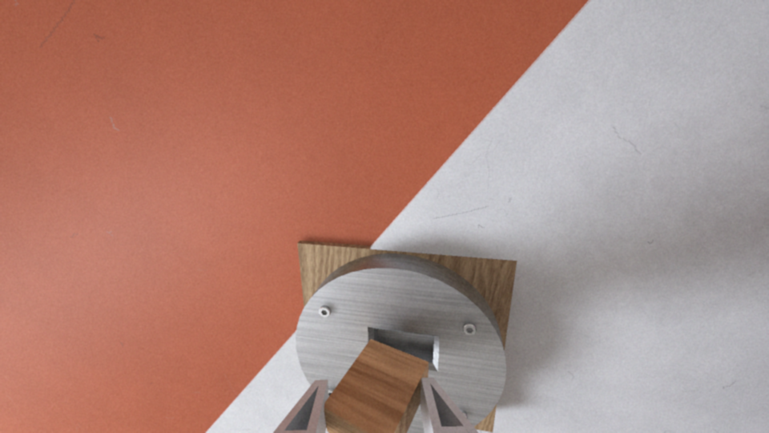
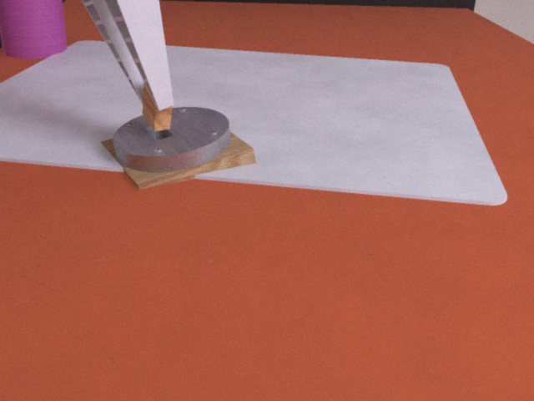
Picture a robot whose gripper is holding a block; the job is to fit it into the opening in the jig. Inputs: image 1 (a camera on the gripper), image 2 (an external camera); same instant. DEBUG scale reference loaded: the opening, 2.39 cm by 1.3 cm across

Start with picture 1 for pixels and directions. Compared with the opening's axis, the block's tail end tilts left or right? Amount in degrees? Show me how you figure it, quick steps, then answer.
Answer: Leading end at (399,360)
20 mm back along its center line: (371,408)
If it were straight, that would be at (389,408)
The difference has a component of 17.4 px left
At about 3.2 px/mm, that's 17.4 / 3.2 = 5.4 mm
Its tail end leans asin(5.4 / 20) = 16° that way, so its leading end points right
Answer: Left, 16°
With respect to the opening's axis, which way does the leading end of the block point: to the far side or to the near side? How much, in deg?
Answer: Near side, 11°
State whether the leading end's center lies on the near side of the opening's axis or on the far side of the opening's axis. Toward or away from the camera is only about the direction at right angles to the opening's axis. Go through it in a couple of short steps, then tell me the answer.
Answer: Picture 1: leading end at (399,360), opening at (402,349)
Picture 2: leading end at (156,121), opening at (160,131)
Let g be the gap along the axis, d the offset away from picture 1's camera, and s the offset to the right in picture 1
s ≈ -0.3 mm
In picture 1 it looks 4.2 mm out along the axis: 0.67 g + 0.74 d = 4.2
In picture 2 it looks -1.6 mm across the axis (right is positive): 0.99 d - 0.15 s = -1.6
Solving: g = 8.1 mm, d = -1.7 mm
Answer: Near side
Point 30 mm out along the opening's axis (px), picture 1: (388,417)
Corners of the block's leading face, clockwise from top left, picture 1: (372,339), (427,361), (427,383), (374,360)
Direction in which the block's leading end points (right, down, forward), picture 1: [0.48, -0.41, 0.78]
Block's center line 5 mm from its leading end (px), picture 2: (156,115)
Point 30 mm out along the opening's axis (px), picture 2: (152,92)
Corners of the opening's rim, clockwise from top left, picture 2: (146,128), (162,123), (174,133), (157,138)
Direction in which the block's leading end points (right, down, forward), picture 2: [-0.18, 0.73, 0.66]
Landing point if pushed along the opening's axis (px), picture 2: (158,131)
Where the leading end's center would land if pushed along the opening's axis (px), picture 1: (402,345)
